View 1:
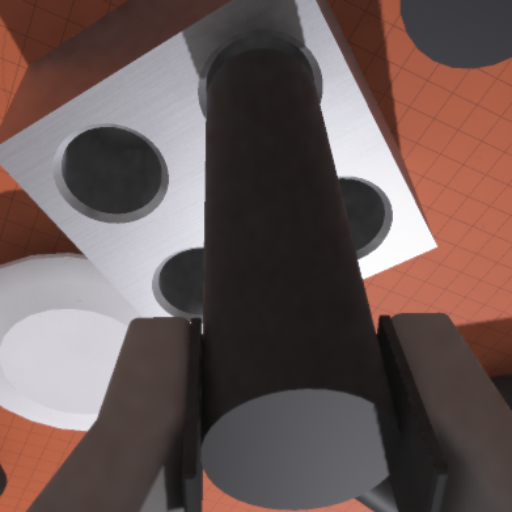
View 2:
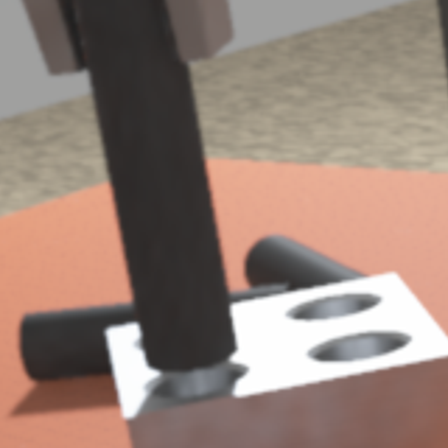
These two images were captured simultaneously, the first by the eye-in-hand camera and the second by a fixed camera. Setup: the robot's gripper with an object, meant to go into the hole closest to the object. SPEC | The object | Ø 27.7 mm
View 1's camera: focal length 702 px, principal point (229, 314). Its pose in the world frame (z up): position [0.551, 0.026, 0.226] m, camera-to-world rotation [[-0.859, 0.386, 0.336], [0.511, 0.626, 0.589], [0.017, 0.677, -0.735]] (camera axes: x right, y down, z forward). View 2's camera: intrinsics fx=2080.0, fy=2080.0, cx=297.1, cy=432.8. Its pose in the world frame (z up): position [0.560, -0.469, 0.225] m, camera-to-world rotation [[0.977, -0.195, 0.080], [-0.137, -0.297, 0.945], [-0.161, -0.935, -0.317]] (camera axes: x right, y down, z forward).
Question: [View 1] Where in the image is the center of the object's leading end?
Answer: (261, 103)
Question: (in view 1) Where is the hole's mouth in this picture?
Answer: (260, 92)
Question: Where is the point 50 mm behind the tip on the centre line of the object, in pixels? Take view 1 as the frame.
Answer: (274, 219)
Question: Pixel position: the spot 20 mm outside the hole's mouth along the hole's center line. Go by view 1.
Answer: (264, 130)
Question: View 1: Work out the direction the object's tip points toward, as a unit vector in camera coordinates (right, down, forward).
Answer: [-0.02, -0.68, 0.74]
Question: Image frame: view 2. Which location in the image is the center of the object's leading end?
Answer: (192, 356)
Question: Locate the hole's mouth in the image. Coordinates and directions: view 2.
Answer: (196, 378)
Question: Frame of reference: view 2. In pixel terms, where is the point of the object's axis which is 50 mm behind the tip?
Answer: (160, 185)
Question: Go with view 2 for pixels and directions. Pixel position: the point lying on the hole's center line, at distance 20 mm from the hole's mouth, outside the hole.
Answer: (184, 311)
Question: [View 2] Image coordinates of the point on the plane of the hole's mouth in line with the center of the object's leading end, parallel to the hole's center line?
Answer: (196, 378)
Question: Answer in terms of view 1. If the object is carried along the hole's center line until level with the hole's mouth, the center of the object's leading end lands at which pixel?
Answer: (260, 91)
